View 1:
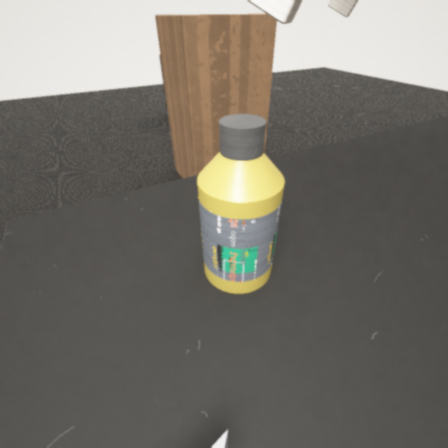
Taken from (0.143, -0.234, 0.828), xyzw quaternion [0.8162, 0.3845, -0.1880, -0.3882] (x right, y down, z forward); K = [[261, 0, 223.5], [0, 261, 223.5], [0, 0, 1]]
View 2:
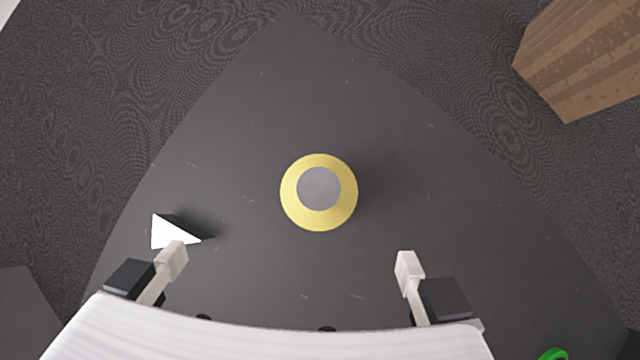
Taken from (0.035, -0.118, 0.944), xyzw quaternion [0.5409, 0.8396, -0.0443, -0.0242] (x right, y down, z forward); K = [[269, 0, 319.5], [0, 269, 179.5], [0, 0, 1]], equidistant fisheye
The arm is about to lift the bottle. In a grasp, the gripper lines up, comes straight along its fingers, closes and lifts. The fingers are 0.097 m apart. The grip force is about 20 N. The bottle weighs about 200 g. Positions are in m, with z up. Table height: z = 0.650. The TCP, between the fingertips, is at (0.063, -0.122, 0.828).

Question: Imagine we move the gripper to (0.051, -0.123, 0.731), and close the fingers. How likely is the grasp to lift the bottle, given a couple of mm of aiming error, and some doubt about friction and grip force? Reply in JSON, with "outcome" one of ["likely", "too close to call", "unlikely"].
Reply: {"outcome": "unlikely"}

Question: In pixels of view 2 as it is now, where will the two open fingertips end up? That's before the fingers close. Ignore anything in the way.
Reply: (248, 219) and (368, 223)

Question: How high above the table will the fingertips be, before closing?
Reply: 0.081 m

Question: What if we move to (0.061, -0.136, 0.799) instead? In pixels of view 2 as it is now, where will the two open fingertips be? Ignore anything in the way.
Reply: (191, 229) and (360, 238)

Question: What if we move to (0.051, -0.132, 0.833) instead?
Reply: (173, 219) and (390, 230)

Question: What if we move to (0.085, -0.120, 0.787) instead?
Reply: (209, 273) and (365, 282)

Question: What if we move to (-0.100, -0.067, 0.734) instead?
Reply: (383, 85) and (479, 97)

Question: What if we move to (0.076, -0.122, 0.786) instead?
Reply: (211, 258) and (368, 266)

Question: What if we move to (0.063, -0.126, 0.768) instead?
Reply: (223, 235) and (366, 241)

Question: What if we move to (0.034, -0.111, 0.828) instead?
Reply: (228, 206) and (440, 212)

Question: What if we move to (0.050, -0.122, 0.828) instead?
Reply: (196, 225) and (408, 233)
